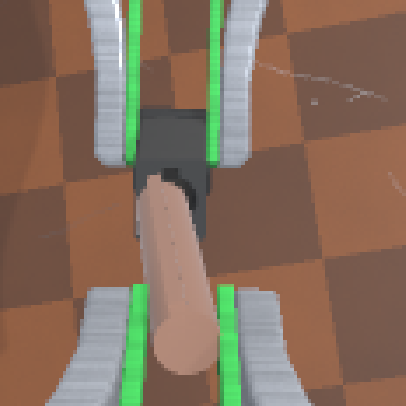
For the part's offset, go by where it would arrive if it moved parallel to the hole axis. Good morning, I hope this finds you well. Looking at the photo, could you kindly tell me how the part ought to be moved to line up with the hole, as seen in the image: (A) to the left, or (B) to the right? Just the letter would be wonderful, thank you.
B
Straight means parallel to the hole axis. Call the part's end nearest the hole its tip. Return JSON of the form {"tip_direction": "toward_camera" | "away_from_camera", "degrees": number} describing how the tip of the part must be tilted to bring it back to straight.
{"tip_direction": "toward_camera", "degrees": 4}
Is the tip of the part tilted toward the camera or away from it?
away
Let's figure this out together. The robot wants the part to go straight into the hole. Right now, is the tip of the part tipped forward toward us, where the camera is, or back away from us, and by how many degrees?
Back away from us, 4 degrees.
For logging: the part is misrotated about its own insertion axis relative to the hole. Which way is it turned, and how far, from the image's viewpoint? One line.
counterclockwise 16 degrees
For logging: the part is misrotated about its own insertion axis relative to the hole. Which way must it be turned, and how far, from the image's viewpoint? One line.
clockwise 16 degrees
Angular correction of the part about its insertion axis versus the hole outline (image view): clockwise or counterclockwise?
clockwise
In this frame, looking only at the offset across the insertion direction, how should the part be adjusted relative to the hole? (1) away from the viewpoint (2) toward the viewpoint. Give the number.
1
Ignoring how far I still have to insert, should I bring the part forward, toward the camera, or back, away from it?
I should bring it back.
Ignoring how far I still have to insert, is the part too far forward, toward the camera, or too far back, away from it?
It's too far forward.
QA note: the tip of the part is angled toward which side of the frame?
Left
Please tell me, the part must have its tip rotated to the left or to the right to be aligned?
To the right.
